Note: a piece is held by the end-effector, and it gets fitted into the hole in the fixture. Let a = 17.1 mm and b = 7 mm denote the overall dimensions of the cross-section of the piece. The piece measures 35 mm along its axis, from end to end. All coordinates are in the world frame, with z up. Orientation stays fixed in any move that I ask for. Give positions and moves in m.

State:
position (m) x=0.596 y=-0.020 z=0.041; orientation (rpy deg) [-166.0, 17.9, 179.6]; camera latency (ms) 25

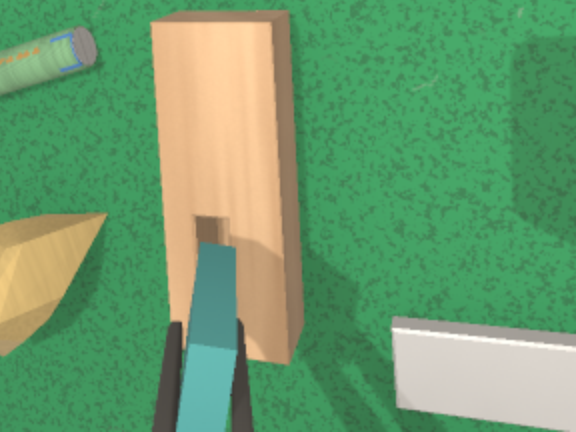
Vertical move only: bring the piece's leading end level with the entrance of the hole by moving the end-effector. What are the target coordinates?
x=0.596 y=-0.020 z=0.029
